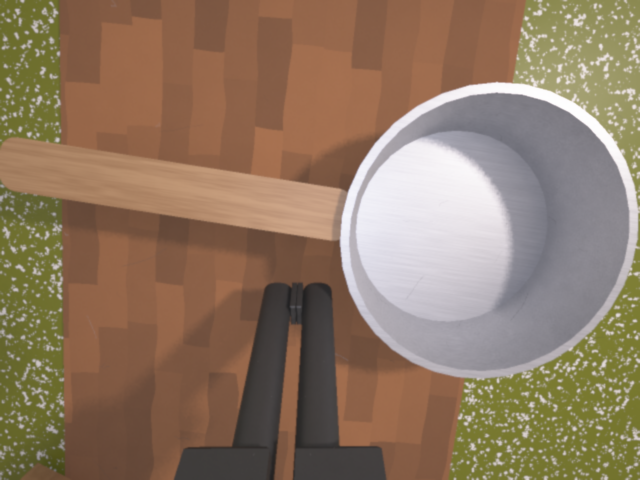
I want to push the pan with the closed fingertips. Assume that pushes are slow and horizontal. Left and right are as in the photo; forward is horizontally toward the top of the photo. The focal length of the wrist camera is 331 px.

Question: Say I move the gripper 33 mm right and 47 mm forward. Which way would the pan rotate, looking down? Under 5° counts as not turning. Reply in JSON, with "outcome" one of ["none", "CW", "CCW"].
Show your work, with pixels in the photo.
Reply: The push goes from (298, 290) to (367, 192).
In the photo, it goes mostly up.
The center of mass is at (435, 228). Projected to the push's height, it's at (440, 229).
The push's line passes left of the center of mass.
Pushing up, left of the center of mass, turns it clockwise.
Answer: {"outcome": "CW"}

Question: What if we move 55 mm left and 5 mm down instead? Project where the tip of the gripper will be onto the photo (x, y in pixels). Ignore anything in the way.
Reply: (187, 287)
